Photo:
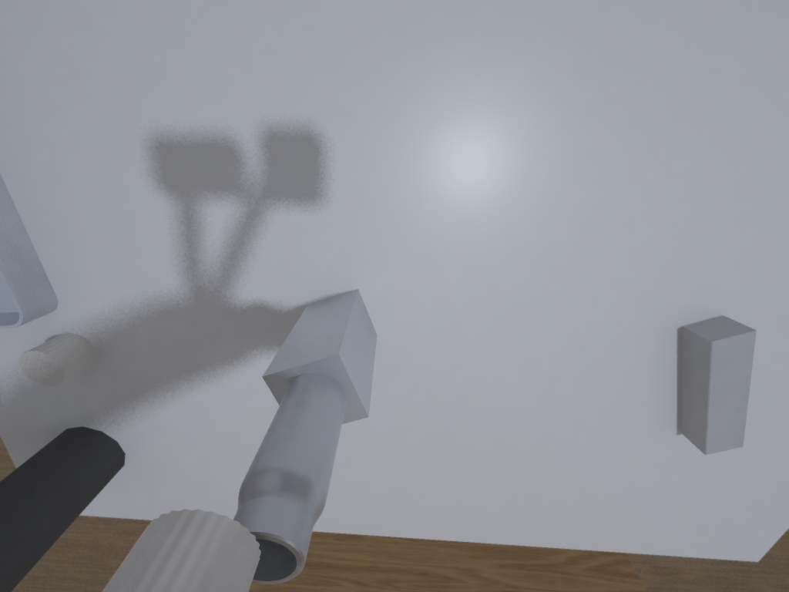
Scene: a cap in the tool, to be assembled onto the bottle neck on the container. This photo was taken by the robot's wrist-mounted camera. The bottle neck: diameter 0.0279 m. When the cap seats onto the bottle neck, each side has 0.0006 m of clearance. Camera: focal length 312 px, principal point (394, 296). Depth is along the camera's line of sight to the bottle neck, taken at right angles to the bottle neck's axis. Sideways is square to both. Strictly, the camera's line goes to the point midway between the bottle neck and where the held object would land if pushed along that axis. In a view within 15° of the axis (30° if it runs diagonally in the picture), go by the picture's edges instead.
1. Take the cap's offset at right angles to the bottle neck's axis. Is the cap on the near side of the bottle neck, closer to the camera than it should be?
Yes
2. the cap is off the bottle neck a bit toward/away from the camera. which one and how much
toward, 6.4 mm
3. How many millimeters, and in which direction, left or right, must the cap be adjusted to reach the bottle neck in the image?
18.3 mm, right
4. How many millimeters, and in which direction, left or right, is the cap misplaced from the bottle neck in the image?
18.3 mm, left
